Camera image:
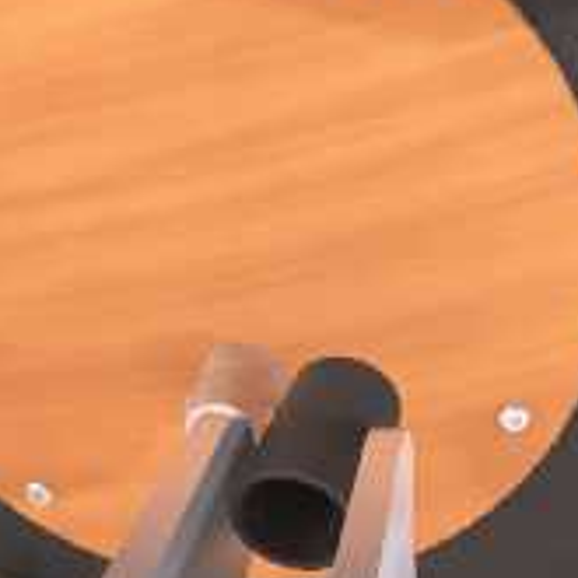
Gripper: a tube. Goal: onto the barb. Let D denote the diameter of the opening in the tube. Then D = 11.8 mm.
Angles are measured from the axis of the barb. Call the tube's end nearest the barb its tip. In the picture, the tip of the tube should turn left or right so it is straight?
left
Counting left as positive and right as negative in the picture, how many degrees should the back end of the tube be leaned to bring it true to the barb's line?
-6°
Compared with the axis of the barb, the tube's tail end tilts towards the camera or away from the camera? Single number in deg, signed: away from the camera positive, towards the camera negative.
+5
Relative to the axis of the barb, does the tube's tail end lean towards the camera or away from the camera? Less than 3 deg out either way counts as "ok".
Away
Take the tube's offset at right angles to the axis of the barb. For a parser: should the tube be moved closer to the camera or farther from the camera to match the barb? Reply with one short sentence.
It should be moved farther from the camera.
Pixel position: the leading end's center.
(345, 402)
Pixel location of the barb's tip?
(219, 432)
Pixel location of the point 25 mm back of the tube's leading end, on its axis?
(294, 517)
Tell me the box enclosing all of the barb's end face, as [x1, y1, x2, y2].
[185, 403, 253, 459]
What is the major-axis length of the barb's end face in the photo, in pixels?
69 px
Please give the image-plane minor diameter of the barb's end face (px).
53 px
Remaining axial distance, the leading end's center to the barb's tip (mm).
1 mm
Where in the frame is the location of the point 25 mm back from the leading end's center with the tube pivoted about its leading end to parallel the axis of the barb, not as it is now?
(323, 511)
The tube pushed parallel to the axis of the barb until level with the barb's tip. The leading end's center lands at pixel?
(346, 399)
